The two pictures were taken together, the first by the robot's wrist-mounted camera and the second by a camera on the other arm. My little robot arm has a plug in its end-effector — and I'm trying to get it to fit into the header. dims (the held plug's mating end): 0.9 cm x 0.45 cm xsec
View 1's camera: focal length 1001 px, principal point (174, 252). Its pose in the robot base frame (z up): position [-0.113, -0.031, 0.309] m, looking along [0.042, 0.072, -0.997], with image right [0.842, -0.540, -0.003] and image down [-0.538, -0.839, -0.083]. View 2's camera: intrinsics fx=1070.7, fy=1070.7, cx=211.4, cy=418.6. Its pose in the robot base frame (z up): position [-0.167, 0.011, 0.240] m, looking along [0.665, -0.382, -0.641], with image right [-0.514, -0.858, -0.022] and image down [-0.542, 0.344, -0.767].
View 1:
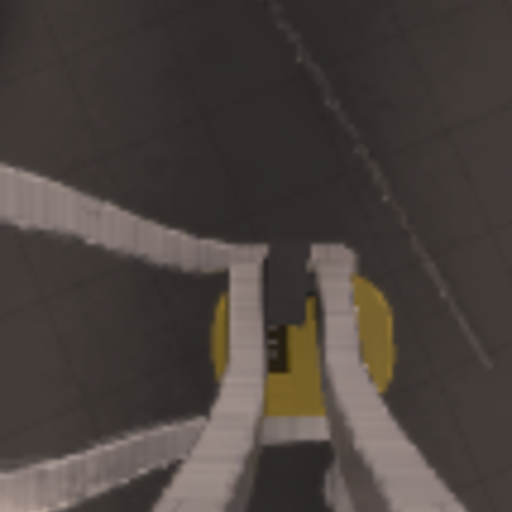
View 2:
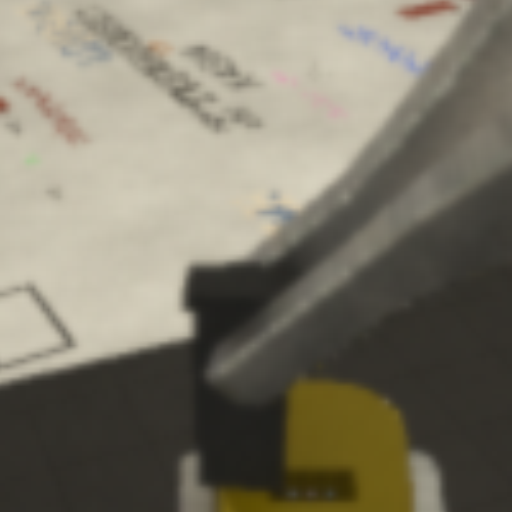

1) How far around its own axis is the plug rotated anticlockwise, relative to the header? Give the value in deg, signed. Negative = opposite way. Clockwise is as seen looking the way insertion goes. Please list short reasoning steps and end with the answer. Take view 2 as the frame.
Across its leading end, its midline runs from (200, 473) to (284, 479)
Matched to the header, that would run from (199, 476) to (284, 476)
So it's rolled about 5° clockwise
Answer: -5
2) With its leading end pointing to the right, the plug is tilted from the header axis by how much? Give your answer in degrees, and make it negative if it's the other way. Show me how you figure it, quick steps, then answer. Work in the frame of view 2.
Leading end at (242, 476)
20 mm back along its center line: (242, 327)
If it were straight, that would be at (242, 327)
The difference has a component of 0.0 px to the right
At about 10.68 px/mm, that's 0.0 / 10.68 = 0.0 mm
Its back end leans asin(0.0 / 20) = 0° that way
Answer: 0
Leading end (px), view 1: (276, 290)
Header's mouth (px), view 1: (273, 341)
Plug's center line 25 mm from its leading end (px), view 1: (287, 282)
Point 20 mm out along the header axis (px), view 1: (280, 343)
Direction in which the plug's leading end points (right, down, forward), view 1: [0.05, 0.08, 1.00]
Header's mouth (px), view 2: (312, 485)
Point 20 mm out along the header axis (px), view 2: (322, 336)
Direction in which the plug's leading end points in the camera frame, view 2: [0.02, 0.74, 0.68]
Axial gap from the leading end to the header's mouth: 0.7 mm
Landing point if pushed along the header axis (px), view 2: (242, 481)
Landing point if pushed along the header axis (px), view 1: (276, 290)
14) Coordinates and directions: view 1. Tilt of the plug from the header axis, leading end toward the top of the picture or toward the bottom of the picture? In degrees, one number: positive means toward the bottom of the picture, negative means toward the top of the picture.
0
